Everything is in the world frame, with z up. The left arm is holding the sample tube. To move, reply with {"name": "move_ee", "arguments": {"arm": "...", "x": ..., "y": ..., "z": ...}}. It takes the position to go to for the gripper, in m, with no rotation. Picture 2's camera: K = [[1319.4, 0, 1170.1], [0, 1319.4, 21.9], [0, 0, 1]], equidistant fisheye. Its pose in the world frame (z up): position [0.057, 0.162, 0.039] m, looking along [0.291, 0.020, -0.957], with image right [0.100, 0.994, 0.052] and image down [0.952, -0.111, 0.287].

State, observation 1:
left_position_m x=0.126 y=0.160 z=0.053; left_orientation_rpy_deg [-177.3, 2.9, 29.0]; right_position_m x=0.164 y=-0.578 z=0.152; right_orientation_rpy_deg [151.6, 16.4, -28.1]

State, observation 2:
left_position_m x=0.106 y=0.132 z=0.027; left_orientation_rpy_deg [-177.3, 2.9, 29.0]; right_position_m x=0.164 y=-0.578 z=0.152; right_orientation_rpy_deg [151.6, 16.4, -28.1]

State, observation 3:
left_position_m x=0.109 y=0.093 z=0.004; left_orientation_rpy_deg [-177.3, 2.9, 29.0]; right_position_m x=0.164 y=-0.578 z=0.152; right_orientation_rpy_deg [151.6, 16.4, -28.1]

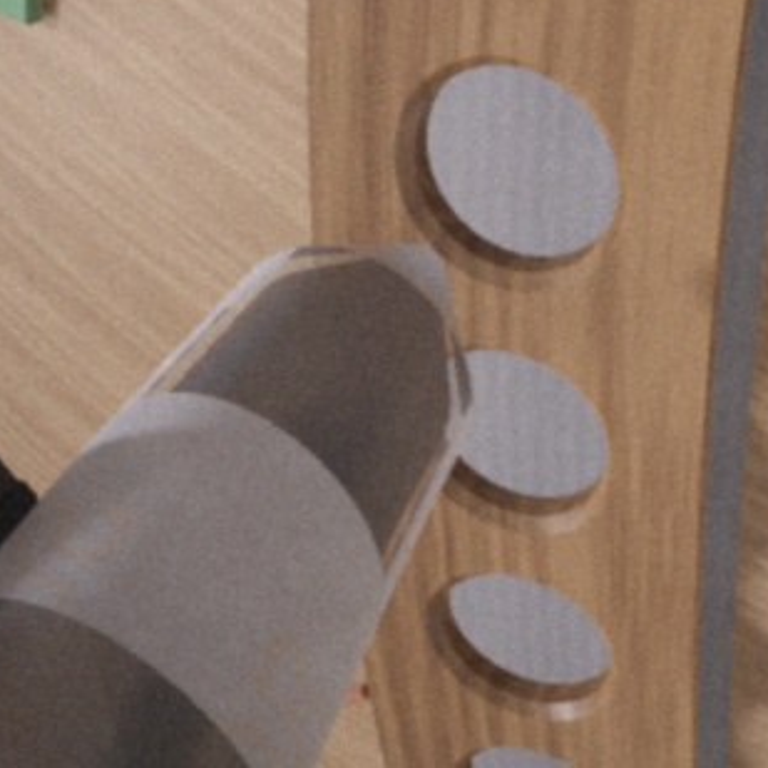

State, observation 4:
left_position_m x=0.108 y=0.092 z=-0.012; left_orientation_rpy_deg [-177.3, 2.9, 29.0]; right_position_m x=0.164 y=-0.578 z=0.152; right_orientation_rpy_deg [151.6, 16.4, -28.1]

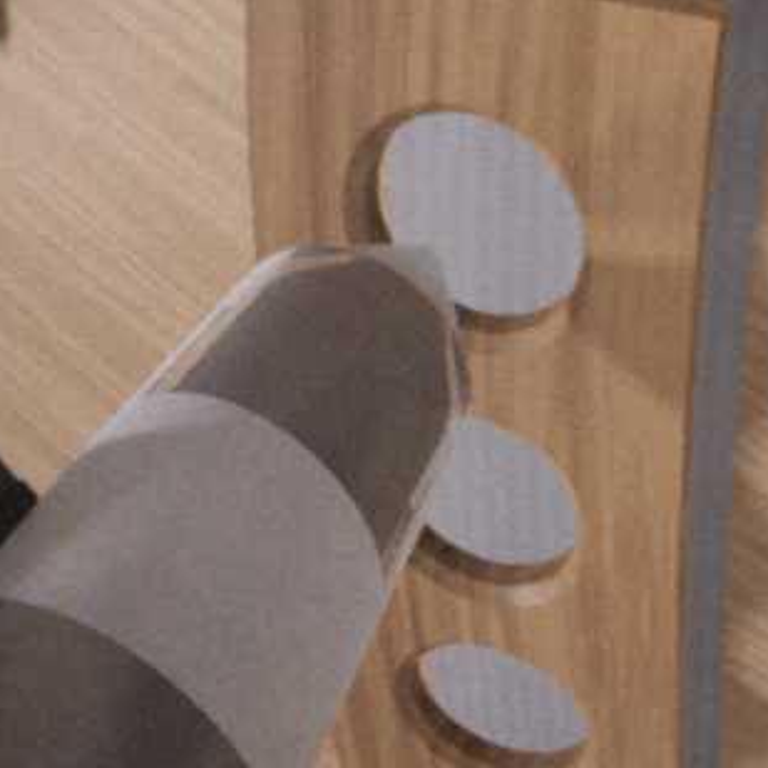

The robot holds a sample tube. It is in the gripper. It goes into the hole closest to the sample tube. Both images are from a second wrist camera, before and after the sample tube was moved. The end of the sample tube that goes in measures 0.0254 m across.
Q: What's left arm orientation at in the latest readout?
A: [-177.3, 2.9, 29.0]
